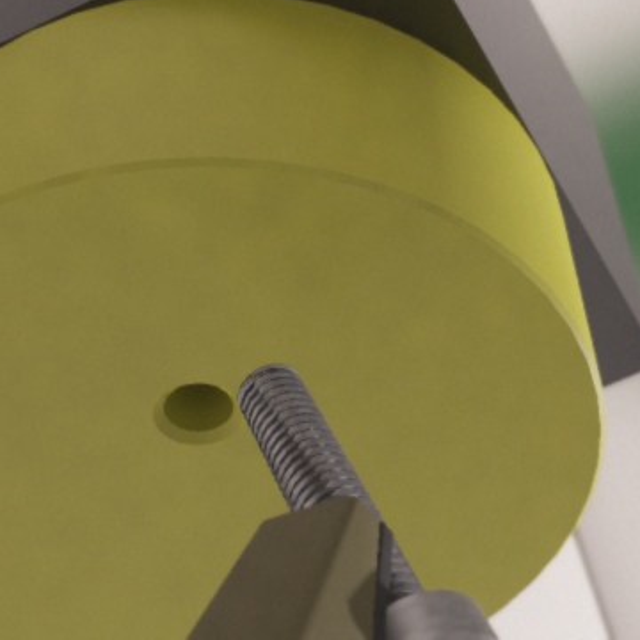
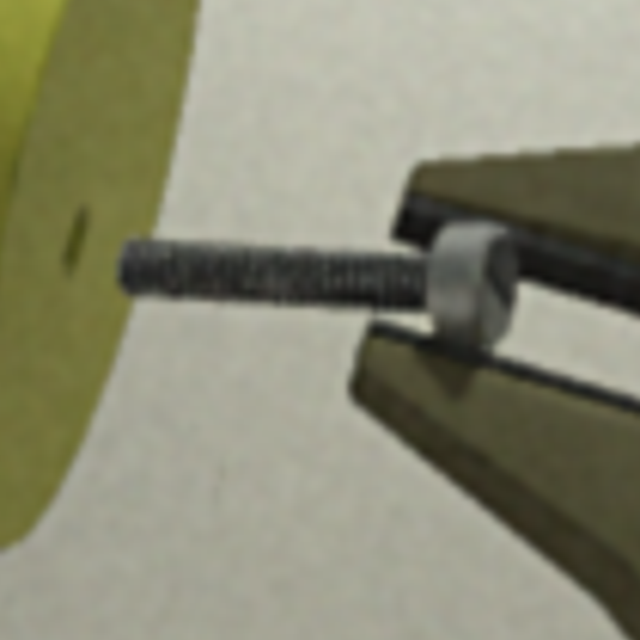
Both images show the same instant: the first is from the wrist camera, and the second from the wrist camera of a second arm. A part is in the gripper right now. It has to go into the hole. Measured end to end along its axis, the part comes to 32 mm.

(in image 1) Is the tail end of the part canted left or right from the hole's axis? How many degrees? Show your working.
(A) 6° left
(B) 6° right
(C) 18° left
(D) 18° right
Tip at (268, 390)
20 mm back along its center line: (363, 566)
If it were straight, that would be at (260, 622)
The difference has a component of 98.9 px right
At about 16.2 px/mm, that's 98.9 / 16.2 = 6.1 mm
Its tail end leans asin(6.1 / 20) = 18° that way, so its tip points left
So: D

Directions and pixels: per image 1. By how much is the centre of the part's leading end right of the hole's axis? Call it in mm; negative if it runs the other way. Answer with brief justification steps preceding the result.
Tip at (268, 390), hole at (198, 414)
Gap along the axis ≈ 7.1 mm
Pushed straight in, it lands at (271, 324)
Its miss has a component of 67.1 px right
Scale that way ≈ 12.87 px/mm
Offset = 67.1 / 12.87 = 5.2 mm
So: +5.2

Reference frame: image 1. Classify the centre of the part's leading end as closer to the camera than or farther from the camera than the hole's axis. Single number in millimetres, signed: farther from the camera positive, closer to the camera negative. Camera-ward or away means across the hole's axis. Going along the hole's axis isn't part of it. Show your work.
Image 1: tip at (268, 390), hole at (198, 414)
Image 2: tip at (129, 267), hole at (75, 242)
Let g be the gap along the axis, d the offset away from image 1's camera, and s the offset to the right in image 1
s ≈ 5.2 mm
In image 1 it looks -1.9 mm out along the axis: 0.72 g + 0.69 d - 0.02 s = -1.9
In image 2 it looks 4.7 mm out along the axis: 0.98 g + 0.17 d - 0.11 s = 4.7
Solving: g = 7.1 mm, d = -10.0 mm
So: -10.0

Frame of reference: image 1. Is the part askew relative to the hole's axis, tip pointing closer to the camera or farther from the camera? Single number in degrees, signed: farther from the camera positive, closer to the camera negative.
+11
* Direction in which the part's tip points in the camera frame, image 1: [-0.47, -0.39, 0.79]
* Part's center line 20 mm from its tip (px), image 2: (354, 280)
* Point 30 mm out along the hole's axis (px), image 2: (414, 325)
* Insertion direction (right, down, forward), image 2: [-0.97, -0.23, 0.07]
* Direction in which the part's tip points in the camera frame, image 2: [-0.93, -0.03, 0.36]
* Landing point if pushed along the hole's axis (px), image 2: (46, 247)

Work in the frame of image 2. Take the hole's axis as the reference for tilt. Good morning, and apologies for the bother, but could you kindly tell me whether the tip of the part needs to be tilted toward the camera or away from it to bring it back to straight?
Toward
